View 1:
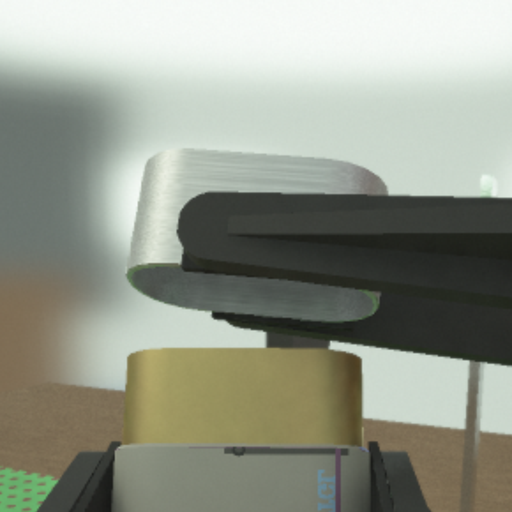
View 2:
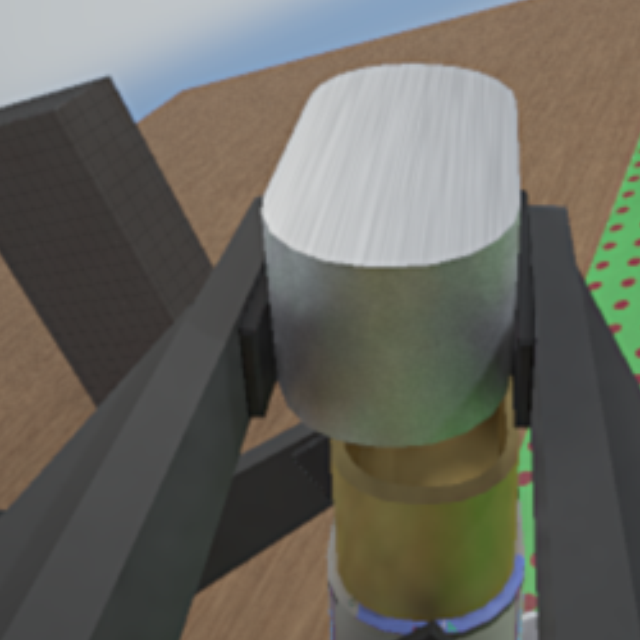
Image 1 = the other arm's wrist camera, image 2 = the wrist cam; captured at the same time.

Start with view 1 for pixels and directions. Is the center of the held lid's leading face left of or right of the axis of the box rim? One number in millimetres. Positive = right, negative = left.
0.9

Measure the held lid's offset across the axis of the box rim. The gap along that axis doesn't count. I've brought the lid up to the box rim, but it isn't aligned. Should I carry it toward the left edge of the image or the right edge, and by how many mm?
The left edge, 0.9 mm

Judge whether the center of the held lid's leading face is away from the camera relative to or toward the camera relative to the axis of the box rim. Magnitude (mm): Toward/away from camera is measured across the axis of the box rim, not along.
2.7 mm toward

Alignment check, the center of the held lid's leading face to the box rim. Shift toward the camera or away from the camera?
away

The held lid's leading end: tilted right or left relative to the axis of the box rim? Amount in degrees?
6.0 degrees left

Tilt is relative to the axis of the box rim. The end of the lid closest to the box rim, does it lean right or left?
It leans left.

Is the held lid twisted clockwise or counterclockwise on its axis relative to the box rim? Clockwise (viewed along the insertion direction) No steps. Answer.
clockwise
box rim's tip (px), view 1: (246, 362)
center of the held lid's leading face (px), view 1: (252, 296)
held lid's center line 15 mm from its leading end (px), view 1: (262, 220)
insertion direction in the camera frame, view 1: [-0.01, 0.98, -0.20]
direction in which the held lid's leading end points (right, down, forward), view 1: [-0.11, 0.97, -0.20]
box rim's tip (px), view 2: (428, 379)
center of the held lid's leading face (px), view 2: (406, 301)
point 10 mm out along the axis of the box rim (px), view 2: (428, 309)
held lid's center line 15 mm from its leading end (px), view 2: (404, 193)
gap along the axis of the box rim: 11.8 mm
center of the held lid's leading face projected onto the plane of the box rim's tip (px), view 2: (407, 384)
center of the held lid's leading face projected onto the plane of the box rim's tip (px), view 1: (251, 359)
